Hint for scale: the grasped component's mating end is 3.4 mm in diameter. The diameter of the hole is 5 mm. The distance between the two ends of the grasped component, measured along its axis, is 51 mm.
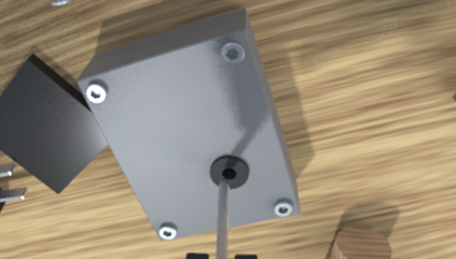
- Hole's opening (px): (229, 174)
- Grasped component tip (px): (223, 177)
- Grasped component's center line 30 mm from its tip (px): (222, 243)
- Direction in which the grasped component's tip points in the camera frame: [0.01, -0.60, 0.80]
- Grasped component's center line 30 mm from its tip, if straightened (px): (219, 241)
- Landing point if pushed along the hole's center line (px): (224, 173)
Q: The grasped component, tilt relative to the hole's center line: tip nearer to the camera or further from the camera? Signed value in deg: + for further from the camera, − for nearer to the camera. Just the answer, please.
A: -2
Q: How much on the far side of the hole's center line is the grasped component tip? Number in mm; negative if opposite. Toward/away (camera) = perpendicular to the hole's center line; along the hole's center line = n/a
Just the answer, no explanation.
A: -0.1
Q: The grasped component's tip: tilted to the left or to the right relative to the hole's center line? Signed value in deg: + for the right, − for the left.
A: -2
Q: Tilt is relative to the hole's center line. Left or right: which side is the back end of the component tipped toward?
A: Right
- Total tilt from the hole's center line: 2 deg
